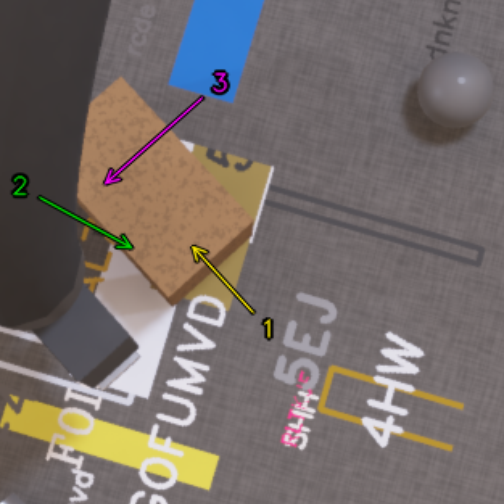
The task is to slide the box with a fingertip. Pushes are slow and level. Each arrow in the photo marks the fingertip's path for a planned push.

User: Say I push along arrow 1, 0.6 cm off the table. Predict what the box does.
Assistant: It slides along with almost no turn.
